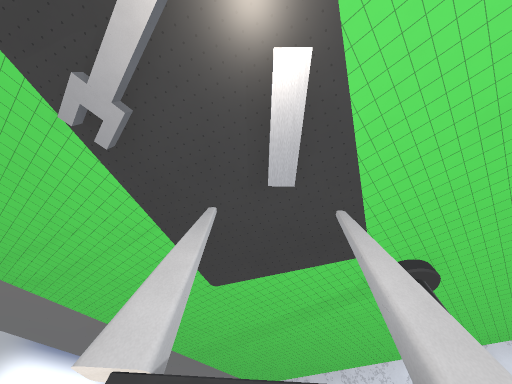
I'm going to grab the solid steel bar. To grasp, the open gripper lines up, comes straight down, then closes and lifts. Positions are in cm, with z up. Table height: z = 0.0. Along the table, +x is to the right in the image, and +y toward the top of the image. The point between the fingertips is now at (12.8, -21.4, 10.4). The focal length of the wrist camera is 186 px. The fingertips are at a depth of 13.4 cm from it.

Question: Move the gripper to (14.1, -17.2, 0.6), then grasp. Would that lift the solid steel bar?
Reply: Yes

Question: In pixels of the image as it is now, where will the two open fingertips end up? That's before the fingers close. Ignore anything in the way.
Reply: (245, 120) and (328, 121)

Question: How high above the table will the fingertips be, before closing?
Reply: 0.6 cm
